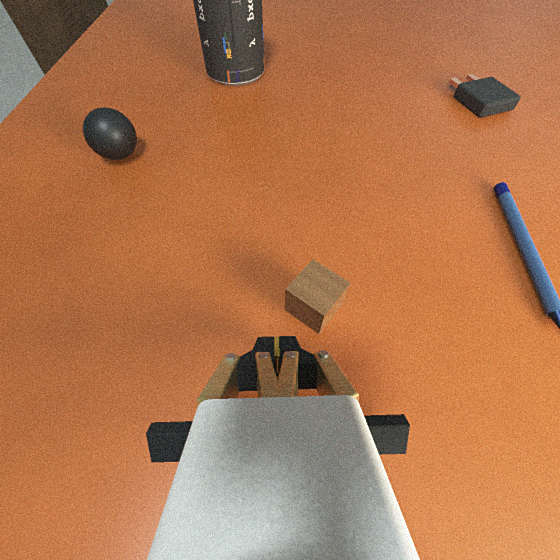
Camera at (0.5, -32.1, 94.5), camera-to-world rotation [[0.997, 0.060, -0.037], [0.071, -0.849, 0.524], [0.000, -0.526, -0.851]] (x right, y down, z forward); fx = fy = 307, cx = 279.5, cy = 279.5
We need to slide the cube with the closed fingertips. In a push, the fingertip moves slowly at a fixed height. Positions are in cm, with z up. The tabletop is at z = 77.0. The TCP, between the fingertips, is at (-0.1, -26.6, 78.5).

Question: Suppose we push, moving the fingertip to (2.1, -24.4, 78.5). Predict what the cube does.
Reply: It slides, and turns counterclockwise by about 30° (seen from above).

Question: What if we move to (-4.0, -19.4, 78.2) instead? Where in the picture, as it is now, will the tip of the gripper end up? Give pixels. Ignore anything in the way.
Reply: (227, 242)
